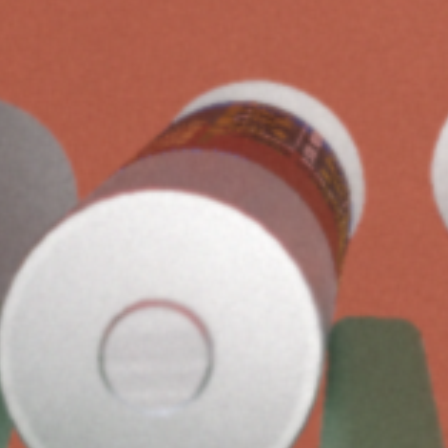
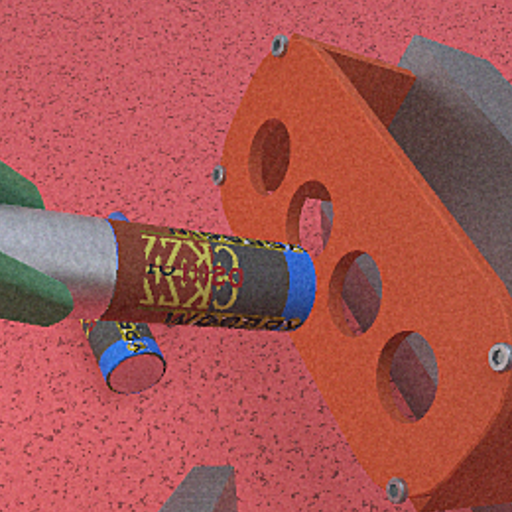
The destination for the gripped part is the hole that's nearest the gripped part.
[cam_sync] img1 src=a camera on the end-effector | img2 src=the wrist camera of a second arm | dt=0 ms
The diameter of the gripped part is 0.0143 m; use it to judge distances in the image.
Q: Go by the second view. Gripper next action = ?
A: It's lined up and straight, so push it straight in.
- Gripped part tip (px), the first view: [241, 211]
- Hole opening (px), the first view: [255, 190]
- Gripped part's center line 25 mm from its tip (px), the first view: [208, 268]
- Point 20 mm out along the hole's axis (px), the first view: [232, 227]
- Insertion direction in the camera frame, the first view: [-0.03, -0.06, 1.00]
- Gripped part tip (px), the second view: [292, 288]
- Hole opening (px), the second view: [353, 293]
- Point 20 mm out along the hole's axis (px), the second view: [255, 284]
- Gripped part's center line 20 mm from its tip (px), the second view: [180, 277]
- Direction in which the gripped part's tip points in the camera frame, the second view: [0.76, 0.02, 0.65]
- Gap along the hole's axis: 13 mm
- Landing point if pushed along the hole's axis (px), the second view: [353, 294]
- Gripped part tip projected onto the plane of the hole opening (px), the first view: [255, 188]
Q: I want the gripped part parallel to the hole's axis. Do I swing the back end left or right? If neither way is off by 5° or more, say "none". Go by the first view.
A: none
